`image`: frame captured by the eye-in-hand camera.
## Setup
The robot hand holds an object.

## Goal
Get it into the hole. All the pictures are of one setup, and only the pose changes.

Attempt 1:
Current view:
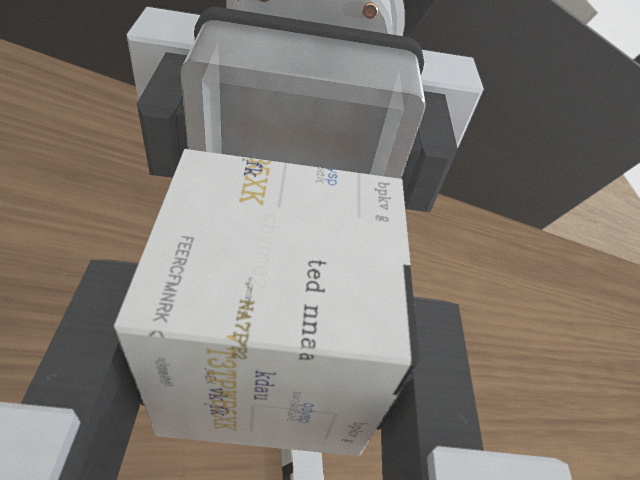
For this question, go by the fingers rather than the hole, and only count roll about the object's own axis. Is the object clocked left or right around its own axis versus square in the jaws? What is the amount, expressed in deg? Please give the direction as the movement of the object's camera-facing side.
0 deg

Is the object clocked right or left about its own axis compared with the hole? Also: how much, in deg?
0 deg

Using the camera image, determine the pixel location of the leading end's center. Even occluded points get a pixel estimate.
(286, 234)

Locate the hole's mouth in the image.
(295, 172)

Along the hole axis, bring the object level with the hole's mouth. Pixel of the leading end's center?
(295, 172)

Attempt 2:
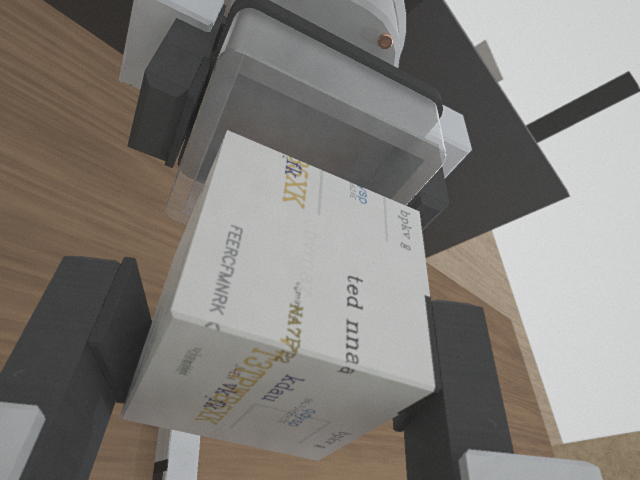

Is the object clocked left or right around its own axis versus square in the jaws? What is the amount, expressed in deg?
19 deg right

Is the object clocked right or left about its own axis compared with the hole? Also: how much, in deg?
0 deg

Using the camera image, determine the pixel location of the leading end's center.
(287, 234)

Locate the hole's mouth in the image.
(294, 188)

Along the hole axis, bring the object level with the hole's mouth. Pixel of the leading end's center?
(293, 190)

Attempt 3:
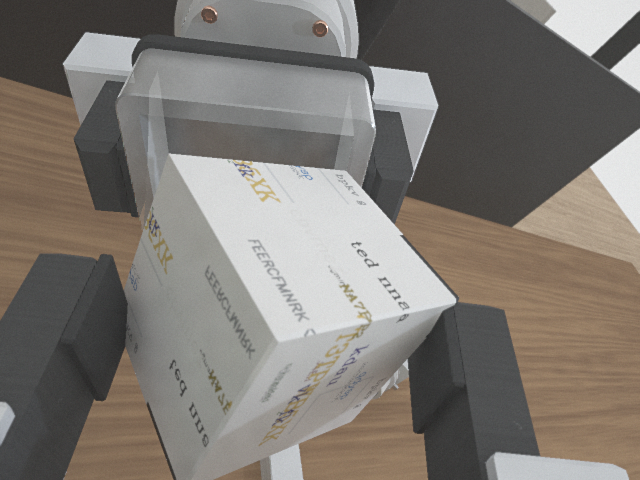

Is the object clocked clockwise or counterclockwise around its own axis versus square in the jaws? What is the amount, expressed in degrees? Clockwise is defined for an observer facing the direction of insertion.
22 deg clockwise

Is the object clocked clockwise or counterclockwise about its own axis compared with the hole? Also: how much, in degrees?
22 deg clockwise

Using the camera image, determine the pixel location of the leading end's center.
(233, 239)

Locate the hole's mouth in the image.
(247, 202)

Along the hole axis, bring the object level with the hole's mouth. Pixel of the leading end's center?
(239, 194)

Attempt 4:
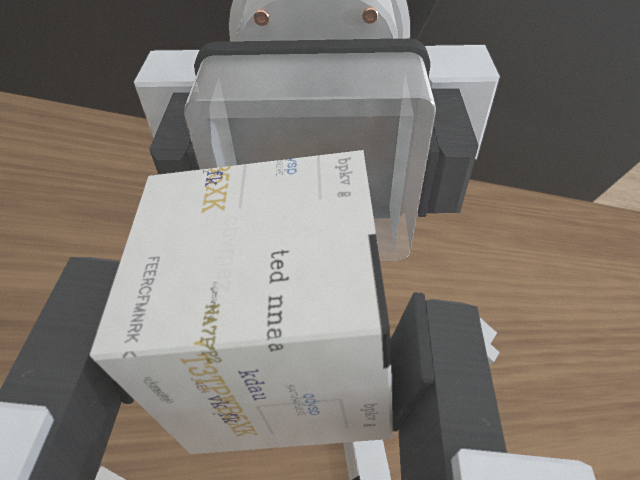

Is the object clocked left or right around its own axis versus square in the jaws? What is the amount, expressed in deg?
15 deg left

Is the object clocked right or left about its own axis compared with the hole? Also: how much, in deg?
6 deg left

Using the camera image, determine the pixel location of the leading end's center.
(275, 234)

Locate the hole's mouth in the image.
(312, 194)

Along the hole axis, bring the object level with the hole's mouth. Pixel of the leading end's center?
(280, 187)

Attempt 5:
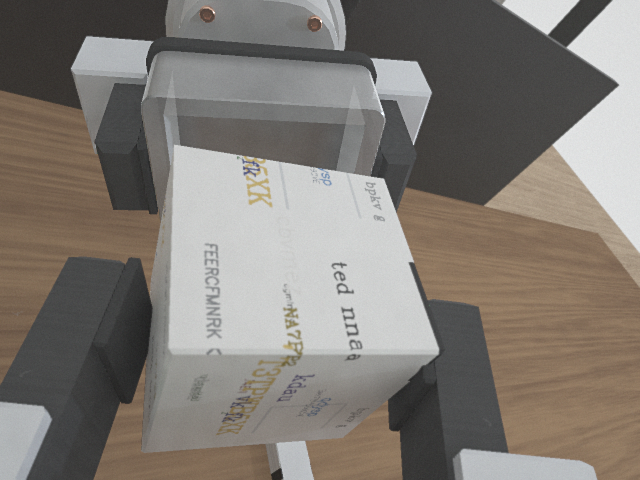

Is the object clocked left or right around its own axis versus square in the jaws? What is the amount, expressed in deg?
13 deg right

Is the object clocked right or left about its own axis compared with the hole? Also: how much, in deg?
13 deg right

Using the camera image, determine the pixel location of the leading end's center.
(259, 230)

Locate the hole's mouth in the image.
(263, 193)

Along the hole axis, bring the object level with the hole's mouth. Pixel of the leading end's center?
(258, 175)

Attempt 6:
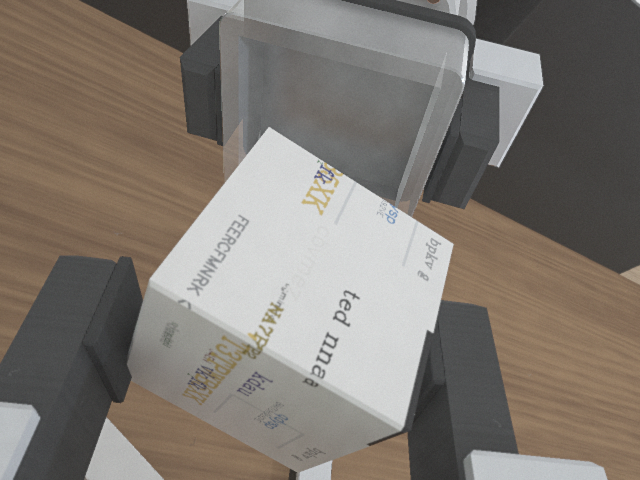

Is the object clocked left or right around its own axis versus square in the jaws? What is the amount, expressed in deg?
18 deg right

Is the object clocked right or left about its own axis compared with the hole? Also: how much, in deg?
18 deg right

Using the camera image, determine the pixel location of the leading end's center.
(319, 241)

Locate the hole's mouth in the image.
(323, 145)

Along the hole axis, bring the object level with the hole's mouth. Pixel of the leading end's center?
(343, 173)

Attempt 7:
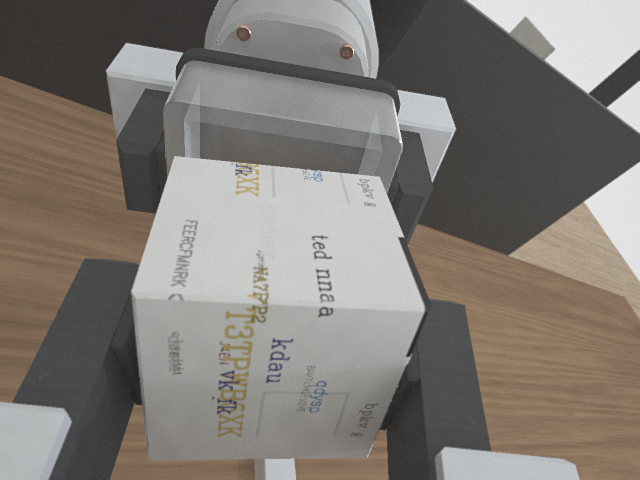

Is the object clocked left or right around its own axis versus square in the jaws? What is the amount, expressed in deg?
1 deg right

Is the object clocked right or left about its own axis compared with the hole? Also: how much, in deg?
0 deg

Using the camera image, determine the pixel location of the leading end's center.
(270, 246)

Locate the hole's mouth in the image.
(275, 209)

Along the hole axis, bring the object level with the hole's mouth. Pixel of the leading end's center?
(275, 202)

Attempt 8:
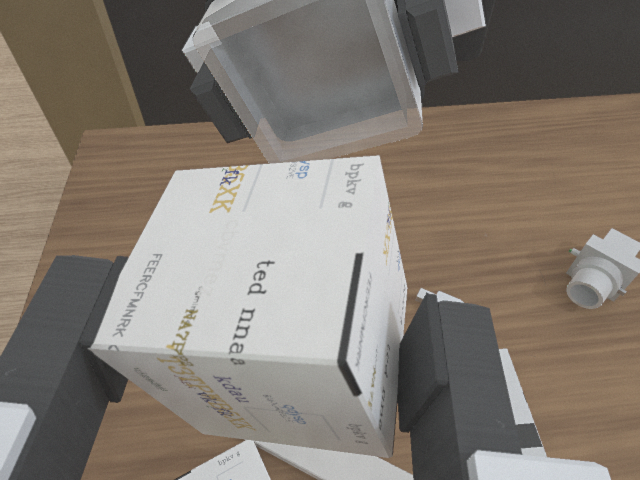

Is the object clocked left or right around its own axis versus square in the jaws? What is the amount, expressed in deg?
22 deg left

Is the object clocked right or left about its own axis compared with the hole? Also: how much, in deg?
9 deg right

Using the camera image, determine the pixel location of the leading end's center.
(301, 232)

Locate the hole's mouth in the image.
(313, 87)

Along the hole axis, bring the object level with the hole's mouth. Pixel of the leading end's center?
(324, 93)
